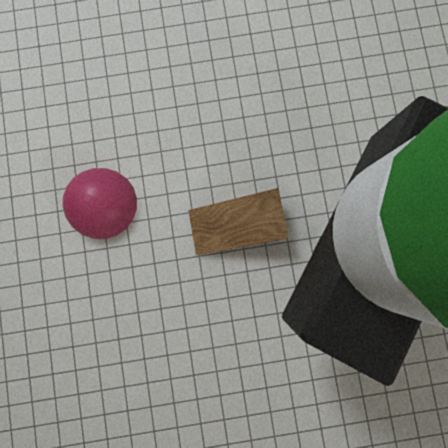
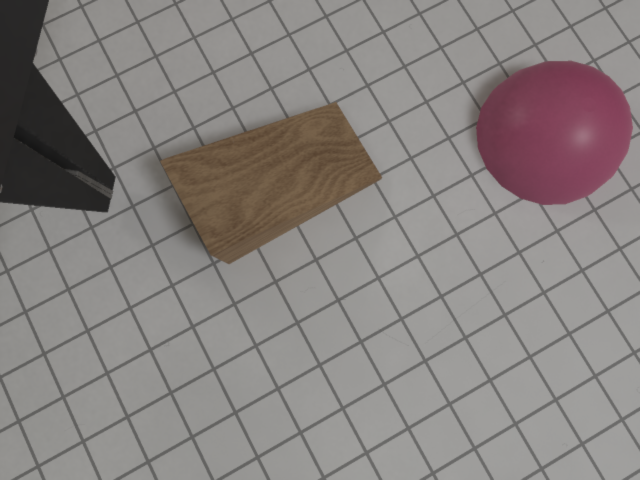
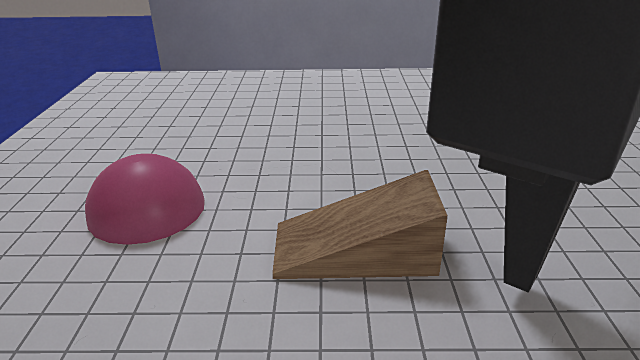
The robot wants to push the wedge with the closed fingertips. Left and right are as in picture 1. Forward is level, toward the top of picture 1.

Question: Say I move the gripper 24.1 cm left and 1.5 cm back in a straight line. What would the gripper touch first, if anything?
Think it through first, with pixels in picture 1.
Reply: Path of the gripper's tip: [322, 246] to [31, 264]
Height above the table: 0.7 cm to 0.7 cm
After 2.8 cm, a finger hits the wedge at [288, 237].
Answer: The wedge
